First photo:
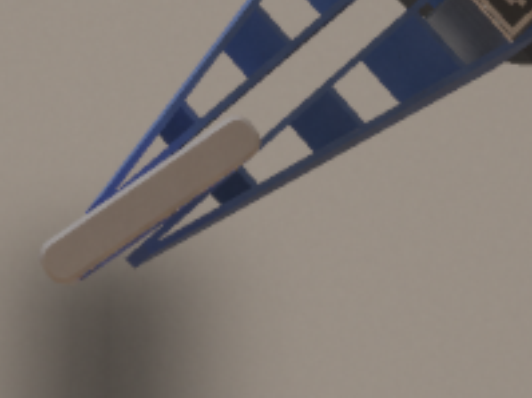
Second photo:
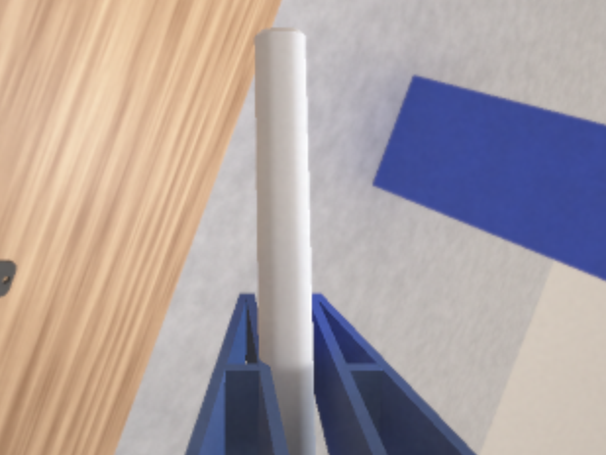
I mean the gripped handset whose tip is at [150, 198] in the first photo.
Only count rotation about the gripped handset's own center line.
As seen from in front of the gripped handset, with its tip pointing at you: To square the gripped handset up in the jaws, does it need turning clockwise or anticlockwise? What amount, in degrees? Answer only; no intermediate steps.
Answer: 7° anticlockwise
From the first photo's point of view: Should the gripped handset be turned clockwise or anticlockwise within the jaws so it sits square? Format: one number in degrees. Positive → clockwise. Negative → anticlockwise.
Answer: -7
